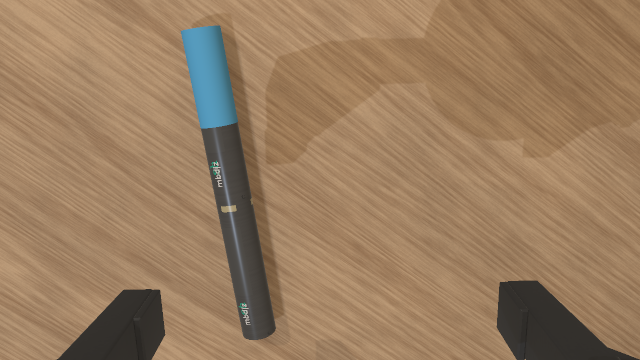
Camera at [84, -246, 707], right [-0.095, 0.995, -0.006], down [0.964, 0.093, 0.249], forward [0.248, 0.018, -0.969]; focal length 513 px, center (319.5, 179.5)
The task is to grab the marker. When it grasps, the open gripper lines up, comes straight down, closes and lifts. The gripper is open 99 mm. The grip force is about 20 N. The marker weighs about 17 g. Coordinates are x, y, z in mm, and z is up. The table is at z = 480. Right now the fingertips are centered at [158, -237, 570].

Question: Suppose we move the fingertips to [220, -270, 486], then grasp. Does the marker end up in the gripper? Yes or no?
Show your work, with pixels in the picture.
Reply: Open fingertips: [143, 335] and [348, 330]
Their height above the table: 6 mm
Way in: clear.
The fingers overlap it by 10 mm from their tips.
Width at the pads: 15 mm
Once gripped, the pads press on it head-on.
Weight: about 17 g
Center of mass: [232, 190], 69 mm horizontally from the middle of where it's gripped
The pads can hold that.
Answer: Yes
